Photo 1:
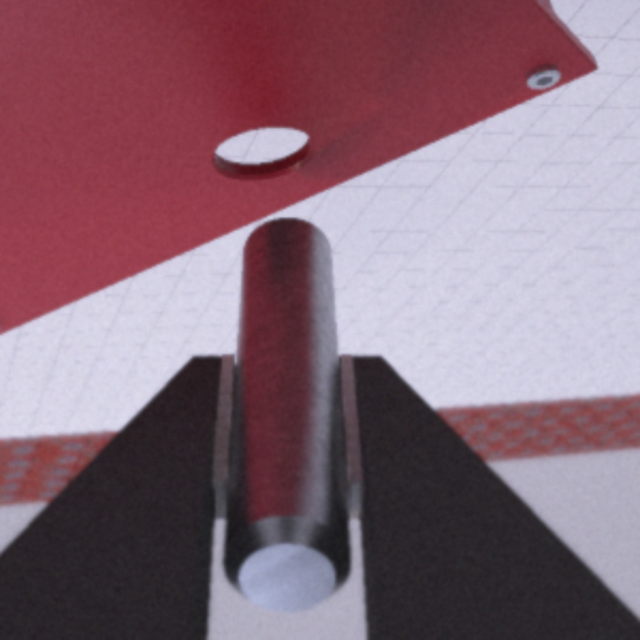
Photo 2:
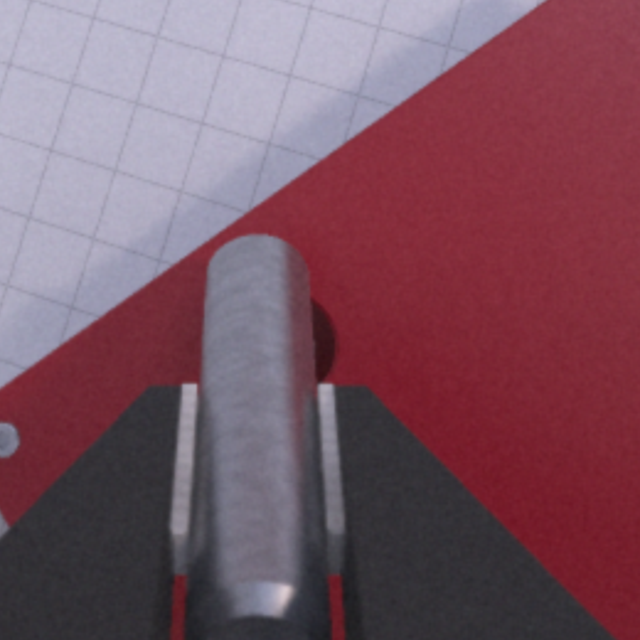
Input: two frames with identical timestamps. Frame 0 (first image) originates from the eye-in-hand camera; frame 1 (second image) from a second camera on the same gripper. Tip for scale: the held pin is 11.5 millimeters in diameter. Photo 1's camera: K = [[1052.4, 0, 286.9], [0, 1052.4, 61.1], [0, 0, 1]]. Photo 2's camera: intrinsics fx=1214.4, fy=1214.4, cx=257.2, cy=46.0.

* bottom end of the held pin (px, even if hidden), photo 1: [287, 248]
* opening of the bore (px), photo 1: [263, 155]
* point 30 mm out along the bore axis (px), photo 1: [300, 388]
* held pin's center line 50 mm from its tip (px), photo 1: [287, 574]
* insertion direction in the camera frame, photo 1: [-0.15, -0.83, 0.54]
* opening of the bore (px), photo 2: [282, 346]
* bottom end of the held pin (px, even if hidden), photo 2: [257, 270]
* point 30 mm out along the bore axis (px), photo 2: [242, 377]
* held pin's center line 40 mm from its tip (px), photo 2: [257, 546]
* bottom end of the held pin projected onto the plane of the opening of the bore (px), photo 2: [268, 267]
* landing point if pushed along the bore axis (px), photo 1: [277, 186]
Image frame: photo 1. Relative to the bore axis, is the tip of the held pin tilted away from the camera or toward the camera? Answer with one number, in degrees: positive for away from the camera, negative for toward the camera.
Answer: 33
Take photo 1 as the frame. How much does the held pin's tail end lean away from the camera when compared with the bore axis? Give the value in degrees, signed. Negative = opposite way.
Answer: -33
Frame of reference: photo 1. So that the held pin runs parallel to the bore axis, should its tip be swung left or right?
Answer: left
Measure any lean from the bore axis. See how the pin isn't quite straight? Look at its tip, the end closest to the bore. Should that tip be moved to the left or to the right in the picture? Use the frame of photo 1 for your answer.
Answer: Left
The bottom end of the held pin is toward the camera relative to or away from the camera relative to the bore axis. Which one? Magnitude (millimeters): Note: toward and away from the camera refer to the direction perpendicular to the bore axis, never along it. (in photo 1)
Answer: away, 9.4 mm
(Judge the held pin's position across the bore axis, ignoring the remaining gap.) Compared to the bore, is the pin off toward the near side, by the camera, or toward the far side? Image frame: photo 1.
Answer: Toward the far side, 9.4 mm.
